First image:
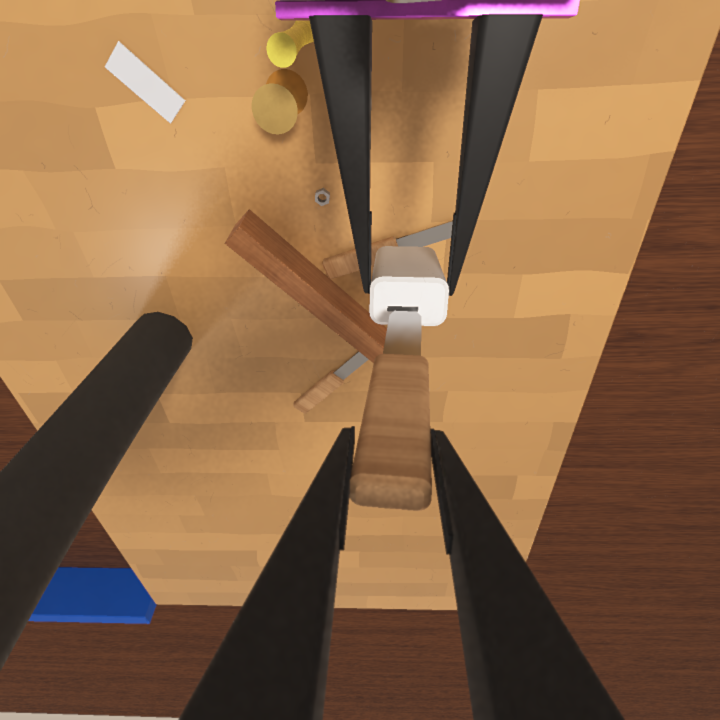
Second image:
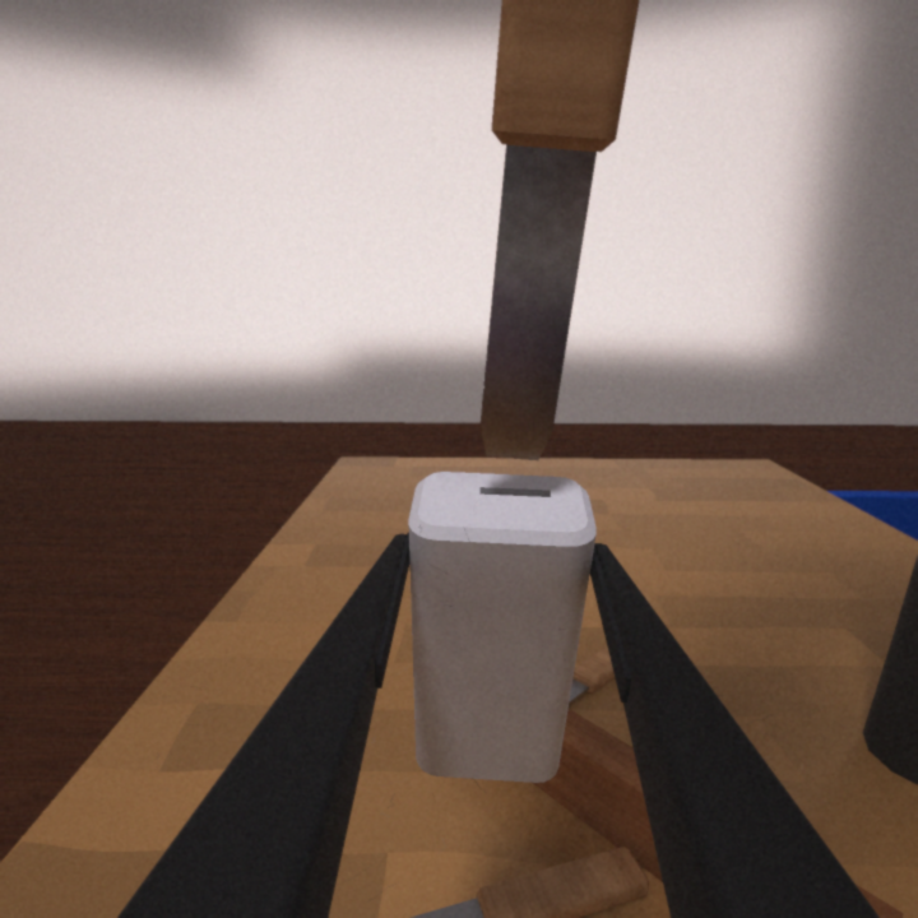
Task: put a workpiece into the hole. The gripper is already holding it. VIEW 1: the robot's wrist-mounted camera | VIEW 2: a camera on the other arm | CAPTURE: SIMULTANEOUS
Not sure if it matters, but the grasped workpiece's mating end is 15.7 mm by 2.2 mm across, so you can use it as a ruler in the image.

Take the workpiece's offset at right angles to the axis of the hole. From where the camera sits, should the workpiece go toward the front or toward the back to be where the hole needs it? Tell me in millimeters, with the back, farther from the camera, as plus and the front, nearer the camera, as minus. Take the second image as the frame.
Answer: +2 mm
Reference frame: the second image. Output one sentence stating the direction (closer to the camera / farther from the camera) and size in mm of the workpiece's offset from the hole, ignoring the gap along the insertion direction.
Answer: The workpiece is 2 mm closer to the camera.
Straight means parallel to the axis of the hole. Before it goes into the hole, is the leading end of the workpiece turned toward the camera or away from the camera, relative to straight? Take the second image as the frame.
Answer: toward
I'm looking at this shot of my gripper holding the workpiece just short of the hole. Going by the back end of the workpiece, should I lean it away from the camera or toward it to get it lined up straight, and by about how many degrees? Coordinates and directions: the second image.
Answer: Toward the camera, 2°
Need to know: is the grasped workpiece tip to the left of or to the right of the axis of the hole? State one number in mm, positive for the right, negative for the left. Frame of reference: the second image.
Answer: -1
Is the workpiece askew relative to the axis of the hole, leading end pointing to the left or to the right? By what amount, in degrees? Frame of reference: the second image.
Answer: Left, 3°
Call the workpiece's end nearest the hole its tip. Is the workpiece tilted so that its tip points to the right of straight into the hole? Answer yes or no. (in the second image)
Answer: no
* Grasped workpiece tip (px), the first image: (405, 312)
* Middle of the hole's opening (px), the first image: (402, 308)
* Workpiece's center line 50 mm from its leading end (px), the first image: (402, 352)
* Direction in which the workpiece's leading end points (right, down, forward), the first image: [0.12, -0.43, 0.90]
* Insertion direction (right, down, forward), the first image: [0.07, -0.41, 0.91]
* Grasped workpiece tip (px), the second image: (512, 457)
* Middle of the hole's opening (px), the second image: (515, 492)
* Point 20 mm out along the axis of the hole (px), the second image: (521, 414)
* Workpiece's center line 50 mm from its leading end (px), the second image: (542, 218)
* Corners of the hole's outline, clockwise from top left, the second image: (480, 487), (550, 490), (551, 497), (479, 494)
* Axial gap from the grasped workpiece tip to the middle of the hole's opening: 10 mm
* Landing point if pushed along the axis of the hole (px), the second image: (509, 495)
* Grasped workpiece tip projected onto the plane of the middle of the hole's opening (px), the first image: (405, 306)
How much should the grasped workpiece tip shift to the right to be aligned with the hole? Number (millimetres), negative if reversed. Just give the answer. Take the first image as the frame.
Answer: -1
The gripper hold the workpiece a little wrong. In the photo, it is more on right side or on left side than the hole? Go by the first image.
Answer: Right side
